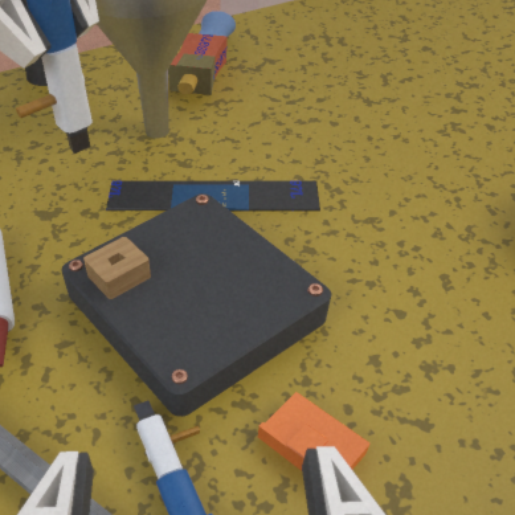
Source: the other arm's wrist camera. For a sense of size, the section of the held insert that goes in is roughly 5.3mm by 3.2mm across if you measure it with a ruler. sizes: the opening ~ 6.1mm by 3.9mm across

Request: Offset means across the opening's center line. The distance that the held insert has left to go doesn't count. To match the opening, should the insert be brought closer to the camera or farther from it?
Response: Farther

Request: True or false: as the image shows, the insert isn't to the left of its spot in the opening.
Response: False

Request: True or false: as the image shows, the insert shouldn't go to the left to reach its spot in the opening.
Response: True

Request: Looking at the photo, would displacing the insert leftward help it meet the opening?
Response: No
